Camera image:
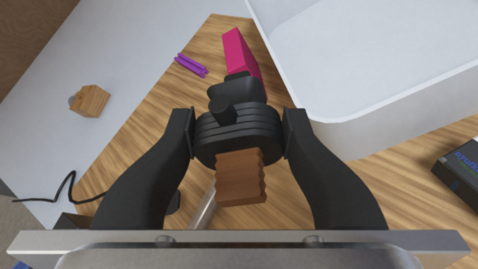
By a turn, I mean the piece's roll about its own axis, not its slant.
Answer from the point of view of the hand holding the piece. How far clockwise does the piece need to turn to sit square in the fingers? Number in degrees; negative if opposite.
+17
